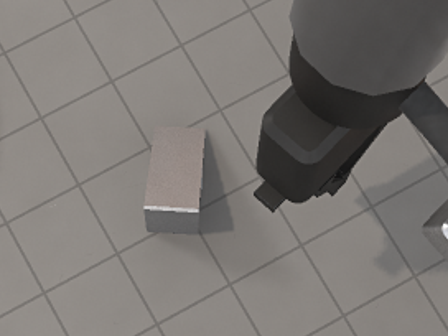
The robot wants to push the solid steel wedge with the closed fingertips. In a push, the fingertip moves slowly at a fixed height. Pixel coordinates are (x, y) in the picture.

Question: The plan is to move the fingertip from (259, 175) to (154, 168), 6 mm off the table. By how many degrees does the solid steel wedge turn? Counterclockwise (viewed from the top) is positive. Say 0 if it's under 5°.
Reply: 42
